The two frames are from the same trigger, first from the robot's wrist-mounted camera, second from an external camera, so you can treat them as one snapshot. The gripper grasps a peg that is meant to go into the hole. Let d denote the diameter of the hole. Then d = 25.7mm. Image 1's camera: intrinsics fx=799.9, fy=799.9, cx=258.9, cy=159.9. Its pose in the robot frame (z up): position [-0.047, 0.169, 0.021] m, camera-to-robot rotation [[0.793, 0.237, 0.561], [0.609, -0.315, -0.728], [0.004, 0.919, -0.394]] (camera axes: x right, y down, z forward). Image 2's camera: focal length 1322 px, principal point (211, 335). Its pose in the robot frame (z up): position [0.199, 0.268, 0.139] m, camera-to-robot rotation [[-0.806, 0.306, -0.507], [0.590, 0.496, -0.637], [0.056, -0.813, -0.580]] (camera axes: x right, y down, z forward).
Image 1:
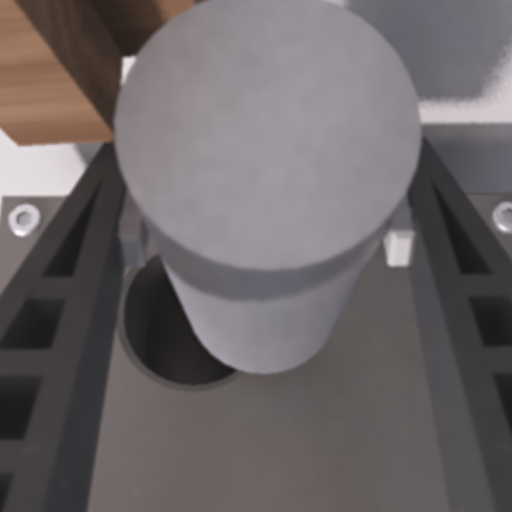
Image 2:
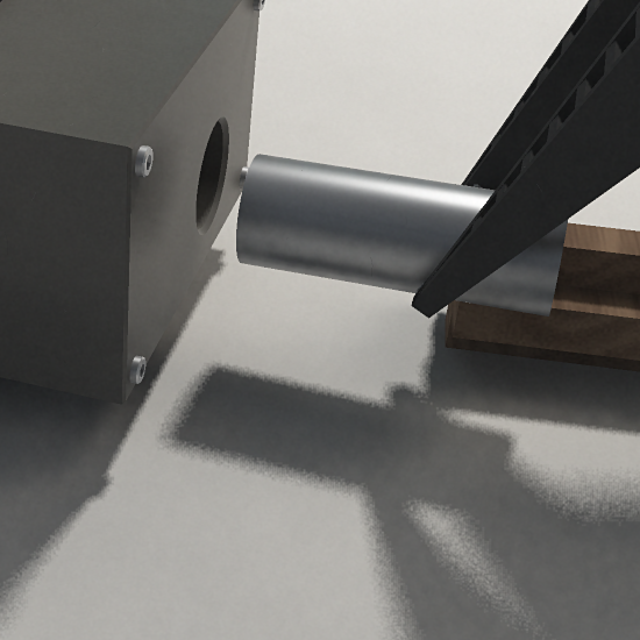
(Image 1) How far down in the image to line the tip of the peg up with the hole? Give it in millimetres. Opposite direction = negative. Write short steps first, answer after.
Tip at (263, 294), hole at (195, 309)
Gap along the axis ≈ 12.3 mm
Pushed straight in, it lands at (263, 310)
Its miss has a component of 1.8 px down in the image
Scale that way ≈ 5.65 px/mm
Offset = 1.8 / 5.65 = 0.3 mm
Answer: -0.3
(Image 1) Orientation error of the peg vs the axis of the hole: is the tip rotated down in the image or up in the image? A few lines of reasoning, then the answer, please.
Tip at (263, 294)
50 mm back along its center line: (266, 193)
If it were straight, that would be at (263, 178)
The difference has a component of 15.1 px down in the image
At about 9.0 px/mm, that's 15.1 / 9.0 = 1.7 mm
Its rear end leans asin(1.7 / 50) = 2° that way, so its tip points up in the image
Answer: Up
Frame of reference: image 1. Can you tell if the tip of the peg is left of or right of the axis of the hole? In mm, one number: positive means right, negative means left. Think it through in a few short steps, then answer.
Tip at (263, 294), hole at (195, 309)
Gap along the axis ≈ 12.3 mm
Pushed straight in, it lands at (263, 310)
Its miss has a component of 68.6 px right
Scale that way ≈ 5.69 px/mm
Offset = 68.6 / 5.69 = 12.1 mm
Answer: +12.1
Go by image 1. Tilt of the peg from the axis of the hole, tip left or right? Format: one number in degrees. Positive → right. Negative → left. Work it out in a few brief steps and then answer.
Tip at (263, 294)
50 mm back along its center line: (266, 193)
If it were straight, that would be at (263, 178)
The difference has a component of 3.0 px right
At about 9.65 px/mm, that's 3.0 / 9.65 = 0.3 mm
Its rear end leans asin(0.3 / 50) = 0° that way
Answer: 0
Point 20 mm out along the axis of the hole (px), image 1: (184, 280)
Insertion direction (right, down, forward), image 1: [0.01, 0.39, 0.92]
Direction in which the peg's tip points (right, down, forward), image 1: [0.00, 0.36, 0.93]
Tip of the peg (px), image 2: (250, 208)
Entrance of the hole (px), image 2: (212, 176)
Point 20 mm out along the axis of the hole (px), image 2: (295, 191)
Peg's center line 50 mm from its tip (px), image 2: (472, 245)
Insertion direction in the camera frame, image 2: [-0.96, -0.20, 0.19]
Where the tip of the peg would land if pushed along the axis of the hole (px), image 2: (198, 198)
